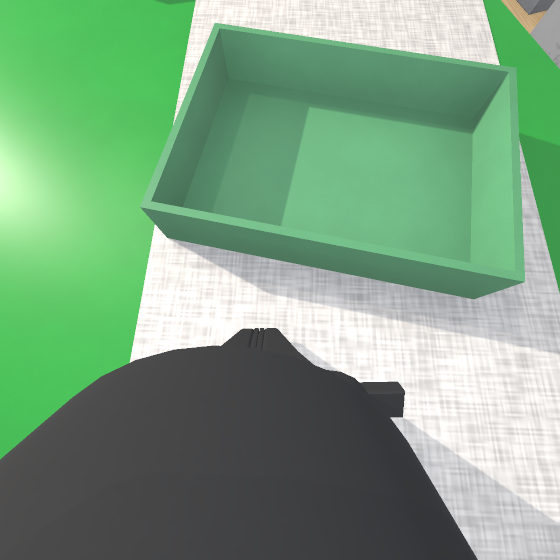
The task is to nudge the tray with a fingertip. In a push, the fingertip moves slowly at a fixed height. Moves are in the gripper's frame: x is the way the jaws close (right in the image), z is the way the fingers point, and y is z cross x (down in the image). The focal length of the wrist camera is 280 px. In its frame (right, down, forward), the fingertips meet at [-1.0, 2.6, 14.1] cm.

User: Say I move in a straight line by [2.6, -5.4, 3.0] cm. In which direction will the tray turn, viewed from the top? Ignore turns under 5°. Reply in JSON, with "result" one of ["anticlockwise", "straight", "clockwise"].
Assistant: {"result": "straight"}

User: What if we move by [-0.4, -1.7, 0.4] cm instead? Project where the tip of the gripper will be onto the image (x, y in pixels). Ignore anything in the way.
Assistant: [250, 296]

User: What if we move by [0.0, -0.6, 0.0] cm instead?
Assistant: [259, 321]
